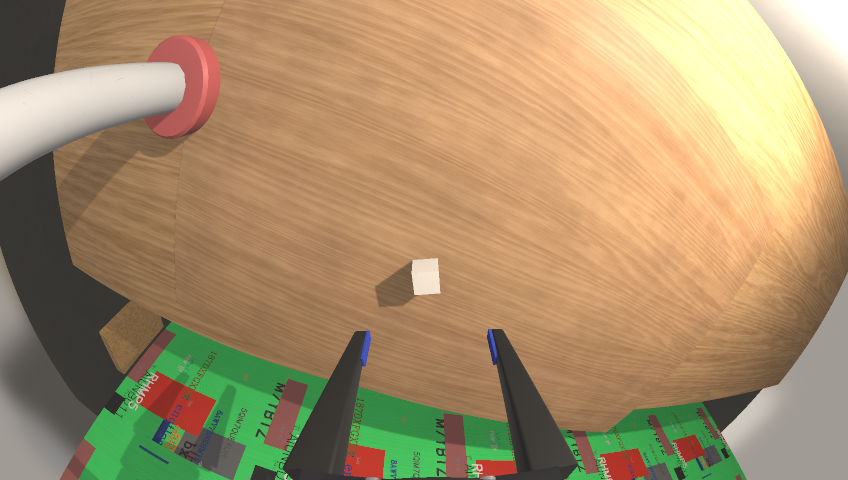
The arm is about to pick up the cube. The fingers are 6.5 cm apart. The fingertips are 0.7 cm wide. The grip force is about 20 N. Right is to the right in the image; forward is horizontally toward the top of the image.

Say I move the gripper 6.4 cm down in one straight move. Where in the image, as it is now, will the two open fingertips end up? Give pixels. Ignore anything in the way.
[383, 274] and [472, 273]

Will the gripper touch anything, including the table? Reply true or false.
false

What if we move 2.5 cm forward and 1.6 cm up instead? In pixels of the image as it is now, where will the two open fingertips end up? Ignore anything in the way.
[360, 317] and [498, 315]

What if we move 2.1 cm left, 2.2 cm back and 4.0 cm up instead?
[325, 412] and [451, 416]
